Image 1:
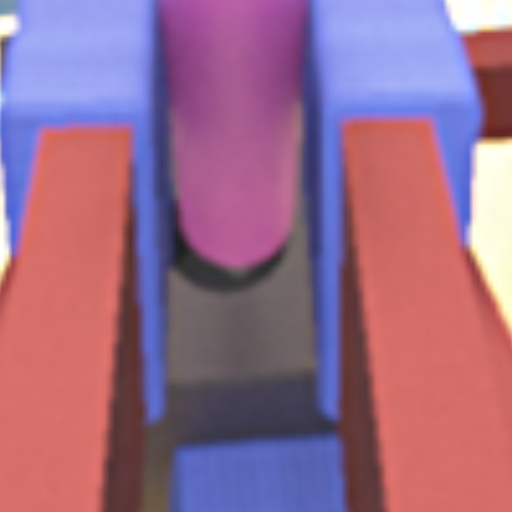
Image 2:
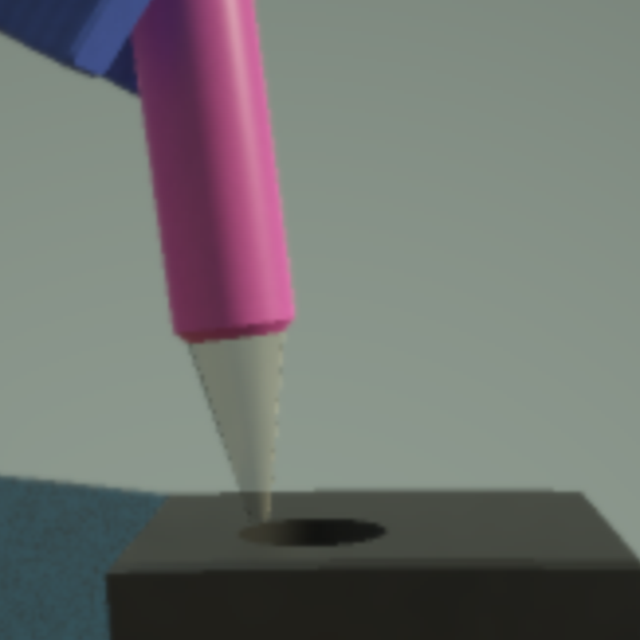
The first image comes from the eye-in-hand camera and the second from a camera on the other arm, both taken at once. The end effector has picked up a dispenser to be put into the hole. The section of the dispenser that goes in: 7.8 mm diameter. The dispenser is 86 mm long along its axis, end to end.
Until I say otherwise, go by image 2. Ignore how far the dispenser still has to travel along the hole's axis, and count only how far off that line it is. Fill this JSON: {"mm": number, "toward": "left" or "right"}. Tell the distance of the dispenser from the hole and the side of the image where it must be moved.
{"mm": 4, "toward": "right"}
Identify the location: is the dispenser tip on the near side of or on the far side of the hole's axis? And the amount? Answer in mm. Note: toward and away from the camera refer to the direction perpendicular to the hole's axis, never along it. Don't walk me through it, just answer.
1 mm to the near side
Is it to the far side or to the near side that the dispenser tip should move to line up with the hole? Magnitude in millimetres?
1 mm to the far side
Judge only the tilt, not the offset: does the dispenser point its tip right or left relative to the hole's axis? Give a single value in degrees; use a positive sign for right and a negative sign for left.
5
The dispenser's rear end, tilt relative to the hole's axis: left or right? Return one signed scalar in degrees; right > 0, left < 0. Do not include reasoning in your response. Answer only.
-5
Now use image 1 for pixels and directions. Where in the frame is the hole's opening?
(224, 234)
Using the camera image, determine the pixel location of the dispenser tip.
(237, 268)
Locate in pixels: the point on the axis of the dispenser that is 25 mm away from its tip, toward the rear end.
(236, 175)
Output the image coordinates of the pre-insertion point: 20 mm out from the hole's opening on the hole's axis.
(221, 140)
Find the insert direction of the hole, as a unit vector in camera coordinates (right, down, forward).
[0.12, 0.48, 0.87]
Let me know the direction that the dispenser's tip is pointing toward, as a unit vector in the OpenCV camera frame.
[0.12, 0.40, 0.91]
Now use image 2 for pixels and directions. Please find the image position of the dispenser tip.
(259, 519)
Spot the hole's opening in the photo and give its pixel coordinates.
(312, 531)
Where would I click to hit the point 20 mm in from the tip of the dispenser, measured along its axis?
(227, 276)
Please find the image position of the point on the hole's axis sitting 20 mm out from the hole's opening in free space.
(305, 288)
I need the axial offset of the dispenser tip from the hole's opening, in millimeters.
1
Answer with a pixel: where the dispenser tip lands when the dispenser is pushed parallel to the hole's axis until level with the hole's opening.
(260, 534)
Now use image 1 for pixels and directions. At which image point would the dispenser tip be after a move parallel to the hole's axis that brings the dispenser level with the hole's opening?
(237, 273)
